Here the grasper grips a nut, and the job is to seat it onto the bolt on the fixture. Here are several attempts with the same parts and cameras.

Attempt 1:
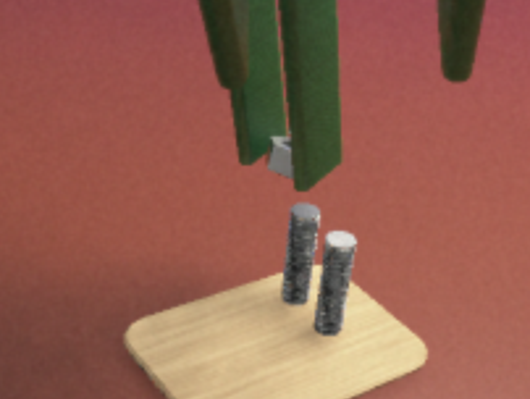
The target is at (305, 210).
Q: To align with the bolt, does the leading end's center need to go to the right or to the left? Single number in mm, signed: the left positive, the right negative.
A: -5
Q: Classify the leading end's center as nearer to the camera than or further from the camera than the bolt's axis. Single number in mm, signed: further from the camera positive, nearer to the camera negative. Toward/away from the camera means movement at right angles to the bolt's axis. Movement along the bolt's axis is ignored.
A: 4
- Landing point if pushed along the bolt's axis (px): (286, 200)
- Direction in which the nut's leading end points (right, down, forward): [-0.30, 0.87, 0.39]

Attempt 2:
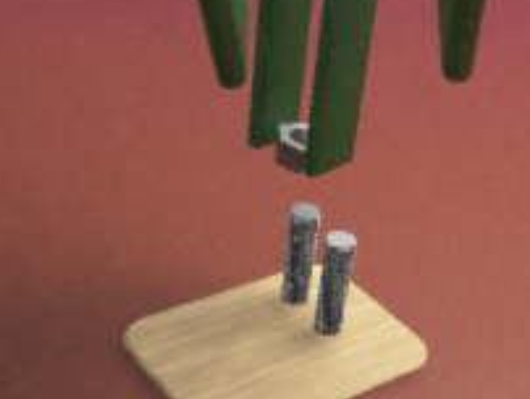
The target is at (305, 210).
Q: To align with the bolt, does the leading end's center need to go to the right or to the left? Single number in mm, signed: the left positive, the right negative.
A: -3
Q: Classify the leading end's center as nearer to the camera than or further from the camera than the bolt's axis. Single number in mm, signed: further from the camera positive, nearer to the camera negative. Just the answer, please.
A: 1
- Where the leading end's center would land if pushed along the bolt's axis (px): (294, 206)
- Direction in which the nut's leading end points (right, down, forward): [-0.25, 0.75, 0.62]

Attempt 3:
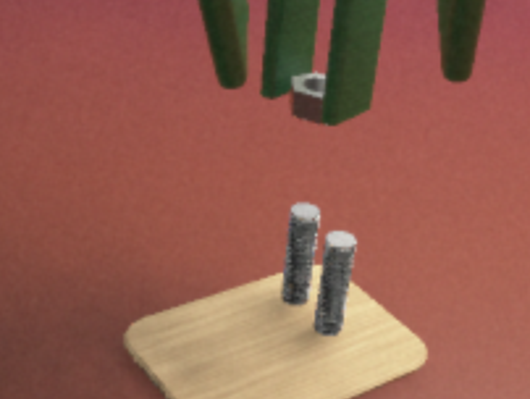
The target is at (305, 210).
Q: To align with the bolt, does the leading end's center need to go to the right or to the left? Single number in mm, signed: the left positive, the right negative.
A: 0
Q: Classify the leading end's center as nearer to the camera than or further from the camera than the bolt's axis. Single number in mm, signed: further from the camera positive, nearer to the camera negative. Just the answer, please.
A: 0
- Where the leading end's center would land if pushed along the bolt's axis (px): (305, 210)
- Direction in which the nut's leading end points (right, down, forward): [-0.12, 0.79, 0.60]

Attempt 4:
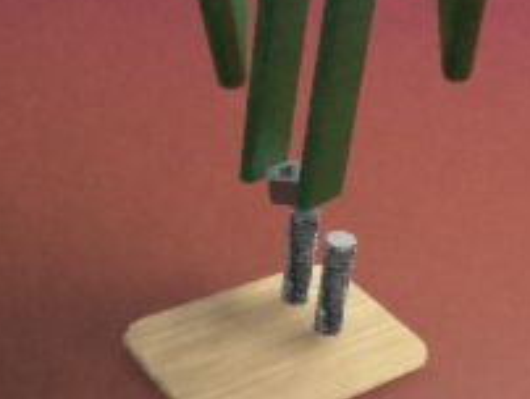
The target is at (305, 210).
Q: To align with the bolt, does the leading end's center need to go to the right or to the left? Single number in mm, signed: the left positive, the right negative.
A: -3
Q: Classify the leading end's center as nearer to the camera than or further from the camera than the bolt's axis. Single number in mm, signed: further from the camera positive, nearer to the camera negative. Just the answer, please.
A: 1
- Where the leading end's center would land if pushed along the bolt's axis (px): (293, 207)
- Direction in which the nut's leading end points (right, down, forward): [0.06, 0.86, 0.51]

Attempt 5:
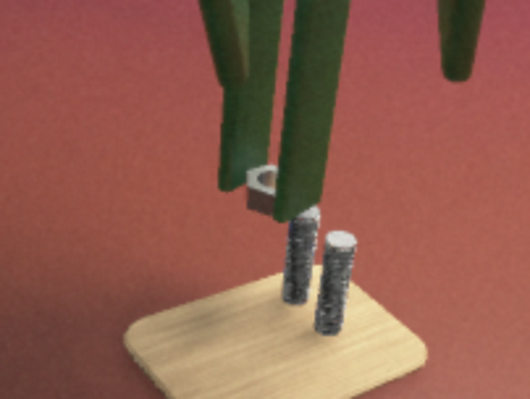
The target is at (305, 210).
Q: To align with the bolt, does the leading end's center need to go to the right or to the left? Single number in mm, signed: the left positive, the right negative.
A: -9
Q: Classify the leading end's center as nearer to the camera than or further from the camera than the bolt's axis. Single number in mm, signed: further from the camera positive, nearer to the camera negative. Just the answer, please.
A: -1
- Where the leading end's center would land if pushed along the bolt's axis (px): (270, 209)
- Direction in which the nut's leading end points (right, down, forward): [-0.13, 0.76, 0.63]

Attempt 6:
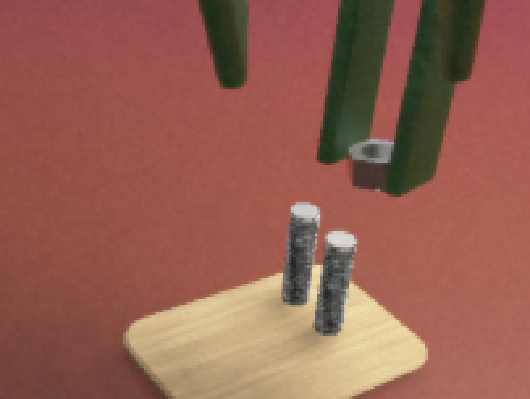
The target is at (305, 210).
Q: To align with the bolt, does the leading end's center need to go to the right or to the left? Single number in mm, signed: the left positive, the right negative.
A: 16
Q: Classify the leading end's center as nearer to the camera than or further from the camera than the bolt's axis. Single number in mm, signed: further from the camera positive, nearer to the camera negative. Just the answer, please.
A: -21
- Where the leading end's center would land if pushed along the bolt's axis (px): (363, 263)
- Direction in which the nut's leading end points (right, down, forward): [0.01, 0.85, 0.53]

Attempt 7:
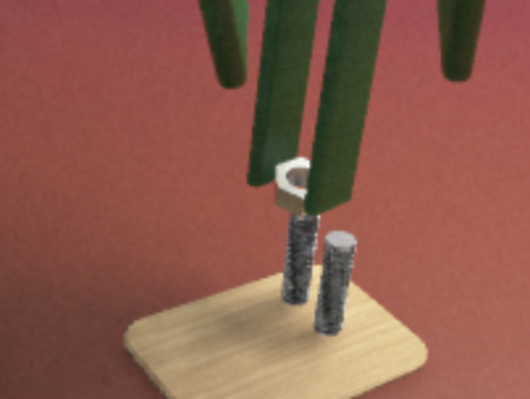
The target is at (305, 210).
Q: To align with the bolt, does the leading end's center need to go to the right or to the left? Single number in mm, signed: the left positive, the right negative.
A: -2
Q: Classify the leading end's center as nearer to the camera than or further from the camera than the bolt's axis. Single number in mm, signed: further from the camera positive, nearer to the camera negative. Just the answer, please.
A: -1
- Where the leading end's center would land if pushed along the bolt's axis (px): (297, 210)
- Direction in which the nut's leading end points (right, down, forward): [-0.17, 0.61, 0.78]

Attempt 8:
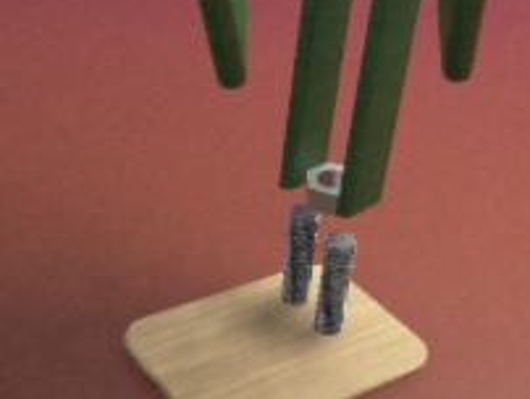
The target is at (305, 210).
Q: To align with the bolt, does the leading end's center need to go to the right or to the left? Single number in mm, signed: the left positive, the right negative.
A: 6
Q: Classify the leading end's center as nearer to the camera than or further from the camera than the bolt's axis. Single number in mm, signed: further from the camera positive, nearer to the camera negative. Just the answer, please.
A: 2
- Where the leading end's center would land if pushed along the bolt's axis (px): (330, 210)
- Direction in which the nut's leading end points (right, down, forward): [-0.05, 0.73, 0.68]
